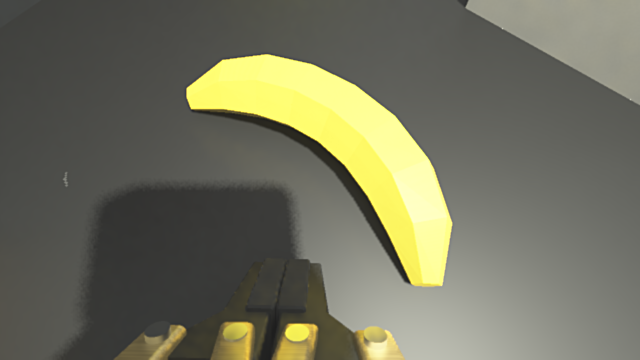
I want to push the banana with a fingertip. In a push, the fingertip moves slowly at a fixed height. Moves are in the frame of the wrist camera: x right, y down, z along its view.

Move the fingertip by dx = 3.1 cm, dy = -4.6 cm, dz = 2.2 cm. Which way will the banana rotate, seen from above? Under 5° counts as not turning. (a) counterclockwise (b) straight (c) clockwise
a
